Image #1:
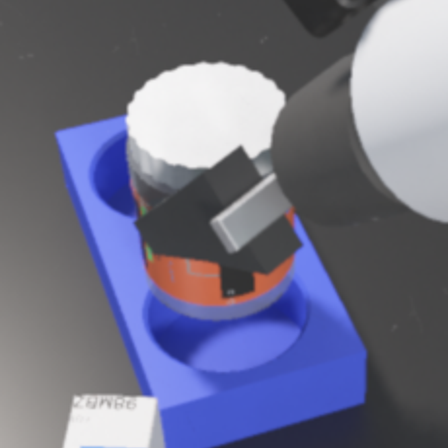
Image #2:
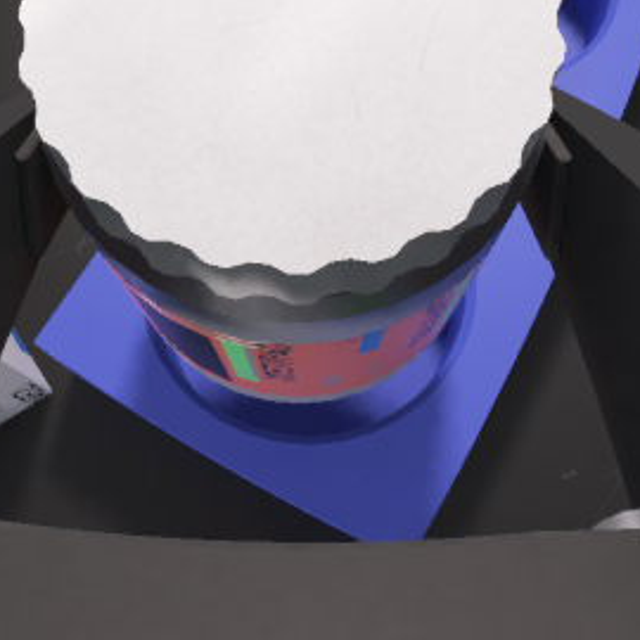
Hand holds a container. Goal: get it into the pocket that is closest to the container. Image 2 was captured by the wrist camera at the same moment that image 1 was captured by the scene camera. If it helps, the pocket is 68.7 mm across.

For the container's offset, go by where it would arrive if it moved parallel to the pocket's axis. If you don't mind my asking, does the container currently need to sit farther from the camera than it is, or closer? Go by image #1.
farther
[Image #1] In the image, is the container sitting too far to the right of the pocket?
No
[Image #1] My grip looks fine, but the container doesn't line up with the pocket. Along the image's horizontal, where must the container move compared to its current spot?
To the right of it.
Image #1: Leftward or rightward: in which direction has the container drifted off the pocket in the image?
Leftward
